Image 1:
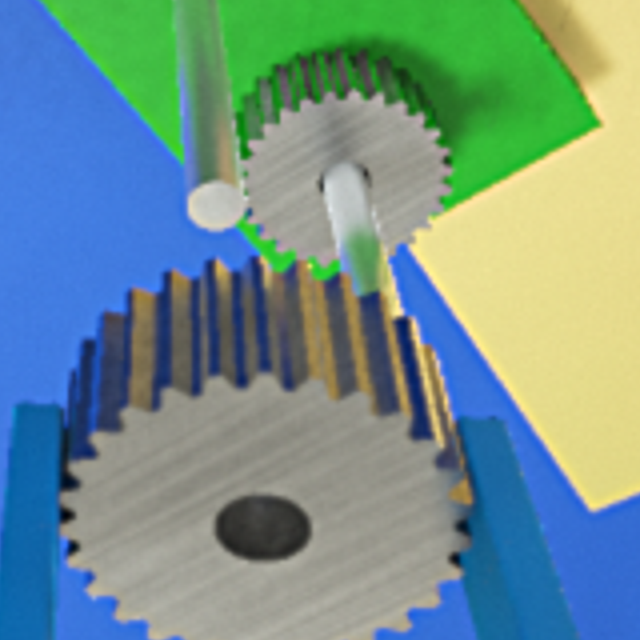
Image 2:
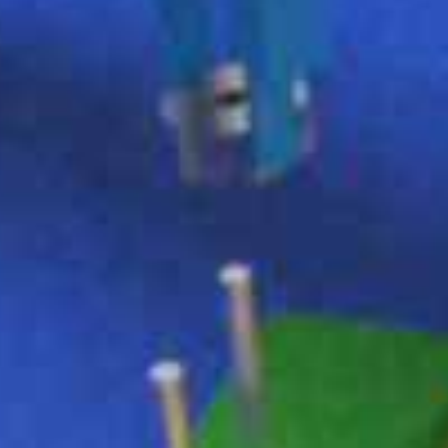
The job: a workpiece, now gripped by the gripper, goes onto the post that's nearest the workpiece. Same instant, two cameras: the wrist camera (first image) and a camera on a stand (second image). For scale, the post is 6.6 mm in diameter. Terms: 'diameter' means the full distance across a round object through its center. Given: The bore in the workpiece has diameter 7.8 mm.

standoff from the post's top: 33 mm
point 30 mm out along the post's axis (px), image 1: x=237, y=417
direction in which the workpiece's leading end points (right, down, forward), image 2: [0.07, 0.85, 0.52]
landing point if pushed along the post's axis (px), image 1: x=227, y=173
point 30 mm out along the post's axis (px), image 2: x=222, y=162
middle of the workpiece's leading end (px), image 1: x=254, y=401
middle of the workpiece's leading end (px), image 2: x=241, y=148
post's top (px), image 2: x=235, y=274
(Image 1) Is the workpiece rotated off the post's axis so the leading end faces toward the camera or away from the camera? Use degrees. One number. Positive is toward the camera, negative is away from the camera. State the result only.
1
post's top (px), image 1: x=216, y=206
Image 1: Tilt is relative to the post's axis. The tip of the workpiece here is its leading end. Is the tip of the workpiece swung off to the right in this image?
Yes.
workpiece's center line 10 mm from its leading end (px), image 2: x=235, y=109
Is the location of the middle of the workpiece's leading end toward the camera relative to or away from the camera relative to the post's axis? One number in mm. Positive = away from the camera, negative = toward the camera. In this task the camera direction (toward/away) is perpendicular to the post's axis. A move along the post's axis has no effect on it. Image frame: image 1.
-4
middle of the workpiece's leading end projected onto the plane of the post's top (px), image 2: x=254, y=269
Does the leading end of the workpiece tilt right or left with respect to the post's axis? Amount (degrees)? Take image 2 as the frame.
right, 2°
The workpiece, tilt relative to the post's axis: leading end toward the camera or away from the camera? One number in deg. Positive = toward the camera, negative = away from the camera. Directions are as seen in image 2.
1
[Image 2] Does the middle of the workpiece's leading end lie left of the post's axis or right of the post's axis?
right
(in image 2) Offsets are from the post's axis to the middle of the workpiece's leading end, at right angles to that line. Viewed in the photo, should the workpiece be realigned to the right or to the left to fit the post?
Left
